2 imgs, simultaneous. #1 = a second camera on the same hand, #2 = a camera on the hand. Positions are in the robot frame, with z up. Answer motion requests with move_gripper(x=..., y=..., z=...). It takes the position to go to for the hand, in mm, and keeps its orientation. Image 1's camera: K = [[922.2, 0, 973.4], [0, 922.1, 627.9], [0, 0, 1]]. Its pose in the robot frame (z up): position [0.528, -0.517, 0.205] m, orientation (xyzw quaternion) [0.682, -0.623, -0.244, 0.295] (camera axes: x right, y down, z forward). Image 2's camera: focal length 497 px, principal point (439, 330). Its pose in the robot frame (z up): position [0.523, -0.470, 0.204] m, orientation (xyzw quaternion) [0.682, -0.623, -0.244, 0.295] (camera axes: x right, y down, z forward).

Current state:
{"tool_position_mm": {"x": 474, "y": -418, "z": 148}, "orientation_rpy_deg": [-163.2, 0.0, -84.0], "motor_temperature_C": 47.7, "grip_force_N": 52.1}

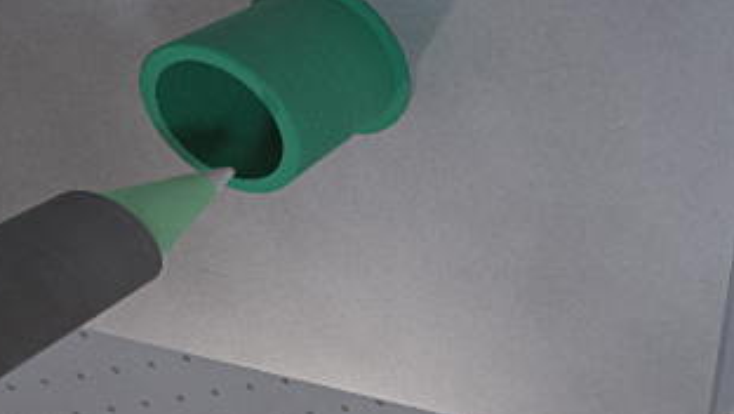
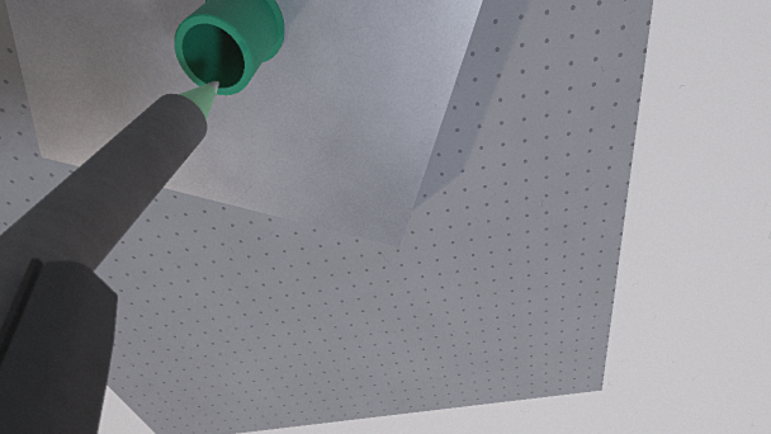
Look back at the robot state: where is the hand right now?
{"x": 474, "y": -418, "z": 148}

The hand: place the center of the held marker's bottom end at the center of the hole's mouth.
move_gripper(x=479, y=-417, z=145)
